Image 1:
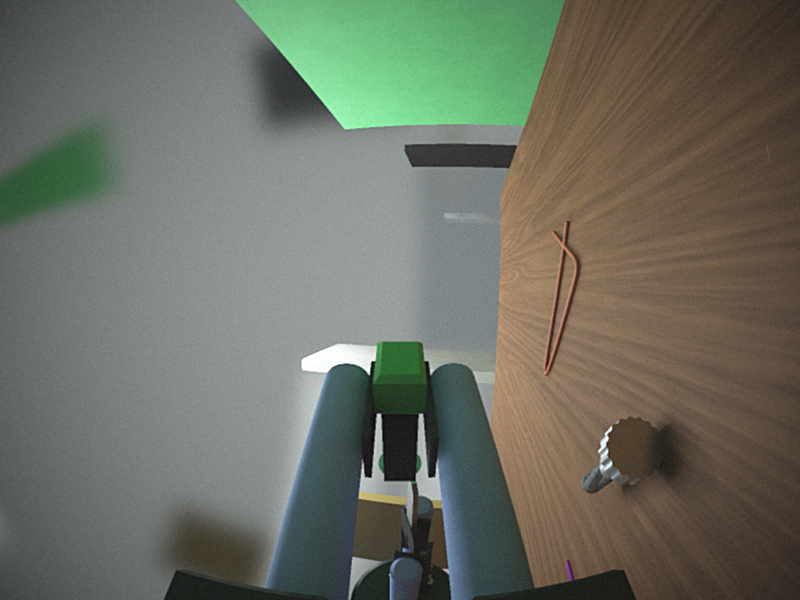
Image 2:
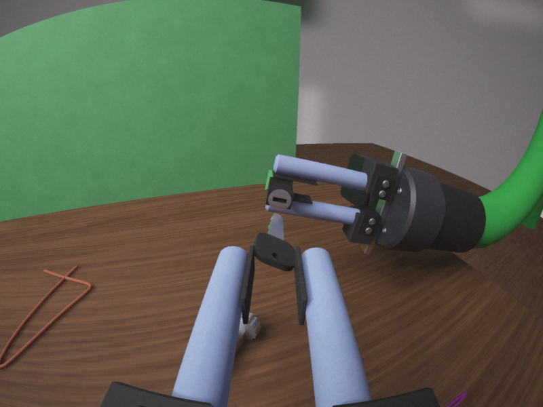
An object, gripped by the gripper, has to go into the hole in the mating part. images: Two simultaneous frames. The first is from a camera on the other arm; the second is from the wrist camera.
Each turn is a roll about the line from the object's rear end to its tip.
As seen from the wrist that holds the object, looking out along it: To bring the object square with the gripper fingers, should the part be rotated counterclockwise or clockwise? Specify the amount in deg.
Counterclockwise, 25°
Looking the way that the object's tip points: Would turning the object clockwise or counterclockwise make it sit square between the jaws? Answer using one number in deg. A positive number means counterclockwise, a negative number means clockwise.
25
